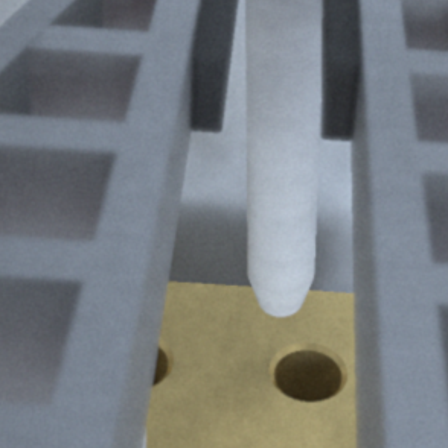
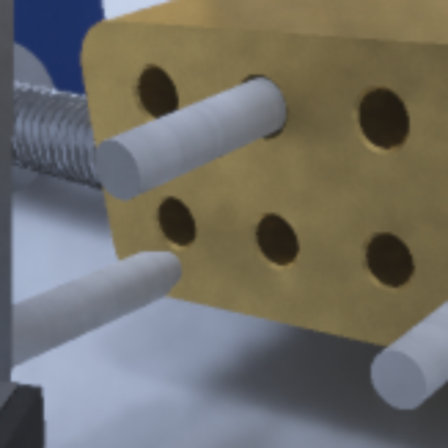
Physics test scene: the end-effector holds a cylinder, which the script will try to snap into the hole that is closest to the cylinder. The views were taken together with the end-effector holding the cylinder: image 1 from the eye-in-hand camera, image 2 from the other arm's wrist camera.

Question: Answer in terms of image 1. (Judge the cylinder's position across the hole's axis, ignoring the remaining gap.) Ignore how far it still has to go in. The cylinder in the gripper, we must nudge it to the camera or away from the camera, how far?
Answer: To the camera, 4.1 mm.
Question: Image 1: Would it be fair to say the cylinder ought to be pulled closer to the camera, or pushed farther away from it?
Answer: pulled
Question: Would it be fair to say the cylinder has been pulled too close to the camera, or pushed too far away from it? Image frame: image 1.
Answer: pushed
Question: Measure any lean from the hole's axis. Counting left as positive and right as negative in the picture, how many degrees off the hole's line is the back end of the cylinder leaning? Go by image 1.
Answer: 2°
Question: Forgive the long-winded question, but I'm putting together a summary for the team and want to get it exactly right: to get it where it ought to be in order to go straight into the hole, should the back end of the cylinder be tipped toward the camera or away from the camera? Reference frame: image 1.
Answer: Away
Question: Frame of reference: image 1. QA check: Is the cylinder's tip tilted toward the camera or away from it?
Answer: The tip is tilted 5° away from the camera.
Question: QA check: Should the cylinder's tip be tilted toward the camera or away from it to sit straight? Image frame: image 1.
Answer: The tip should be tilted 5° toward the camera.
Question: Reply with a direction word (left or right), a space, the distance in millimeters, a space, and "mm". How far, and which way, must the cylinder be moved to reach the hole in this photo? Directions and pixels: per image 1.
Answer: right 3.8 mm
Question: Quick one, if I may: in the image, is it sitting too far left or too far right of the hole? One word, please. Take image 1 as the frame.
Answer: left
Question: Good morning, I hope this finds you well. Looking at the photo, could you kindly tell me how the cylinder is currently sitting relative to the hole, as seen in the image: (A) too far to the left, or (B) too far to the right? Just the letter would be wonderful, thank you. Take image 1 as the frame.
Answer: A
